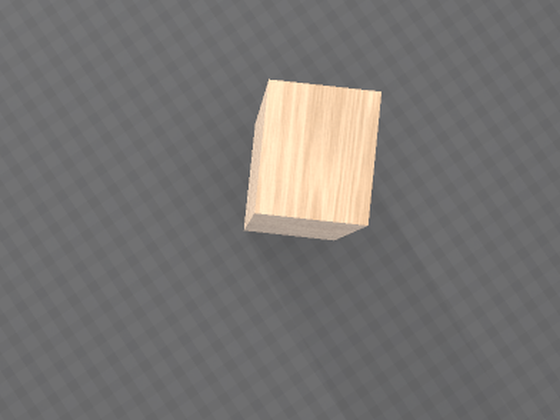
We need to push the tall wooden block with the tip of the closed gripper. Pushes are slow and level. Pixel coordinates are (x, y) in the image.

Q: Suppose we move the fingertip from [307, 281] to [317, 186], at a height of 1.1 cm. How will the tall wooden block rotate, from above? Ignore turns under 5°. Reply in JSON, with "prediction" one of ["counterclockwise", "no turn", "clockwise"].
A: {"prediction": "counterclockwise"}
